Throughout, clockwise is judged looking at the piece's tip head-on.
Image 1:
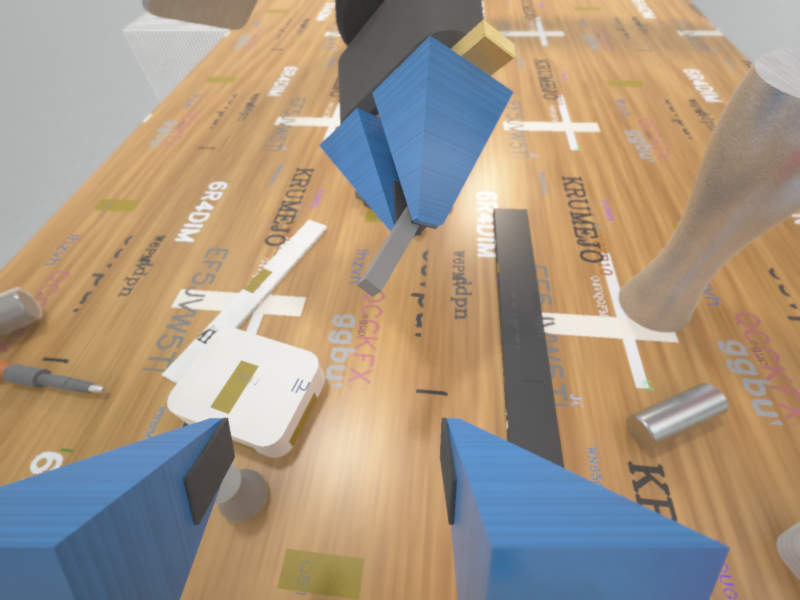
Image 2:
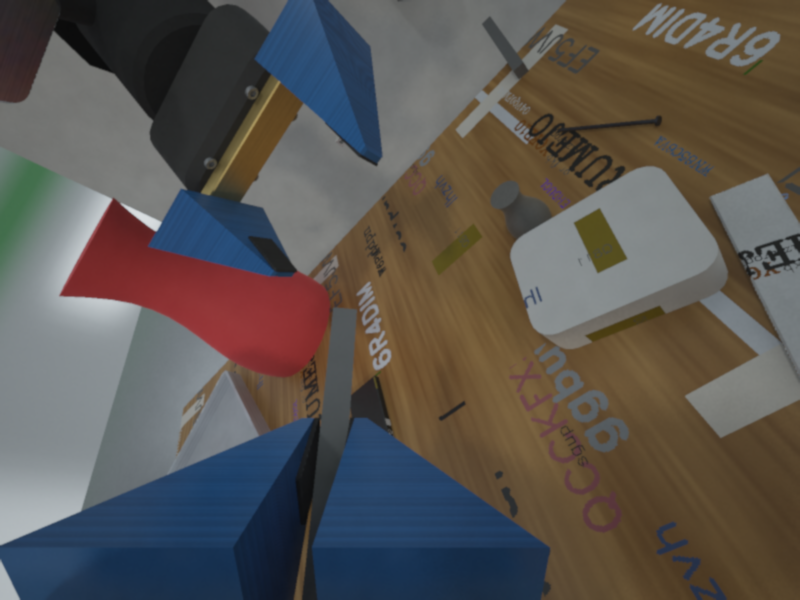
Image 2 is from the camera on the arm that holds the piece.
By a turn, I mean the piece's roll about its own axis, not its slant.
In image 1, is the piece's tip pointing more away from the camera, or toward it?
toward
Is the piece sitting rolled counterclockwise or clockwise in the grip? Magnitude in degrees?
counterclockwise, 10°
